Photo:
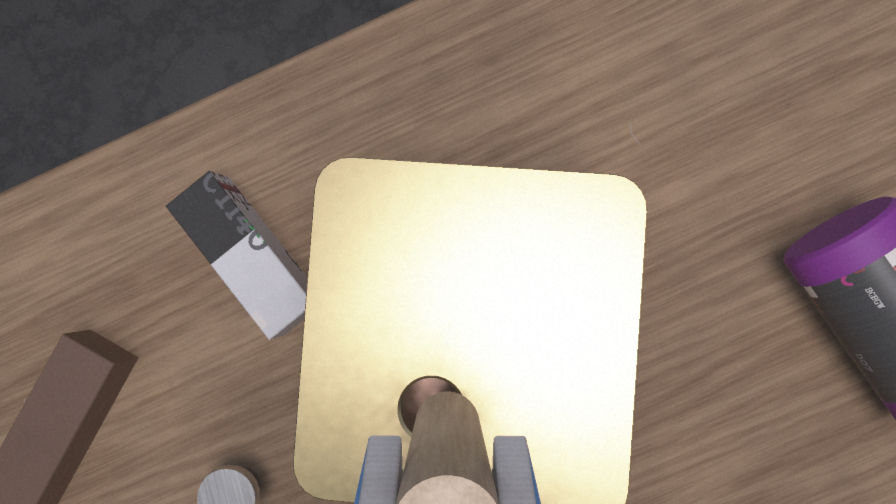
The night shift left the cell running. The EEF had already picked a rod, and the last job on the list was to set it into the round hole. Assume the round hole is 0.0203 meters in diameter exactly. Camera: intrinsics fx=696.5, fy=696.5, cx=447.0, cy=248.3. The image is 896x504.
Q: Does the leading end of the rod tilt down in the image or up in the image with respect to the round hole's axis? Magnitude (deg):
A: Down, 1.0°
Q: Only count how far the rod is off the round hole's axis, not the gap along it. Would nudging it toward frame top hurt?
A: No
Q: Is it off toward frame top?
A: No
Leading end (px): [447, 423]
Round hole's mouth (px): [431, 409]
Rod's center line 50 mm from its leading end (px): [447, 466]
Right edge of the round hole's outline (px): [462, 410]
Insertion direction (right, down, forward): [0.05, 0.03, 1.00]
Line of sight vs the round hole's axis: 12.0°
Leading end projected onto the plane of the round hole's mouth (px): [449, 416]
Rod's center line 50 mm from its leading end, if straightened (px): [437, 470]
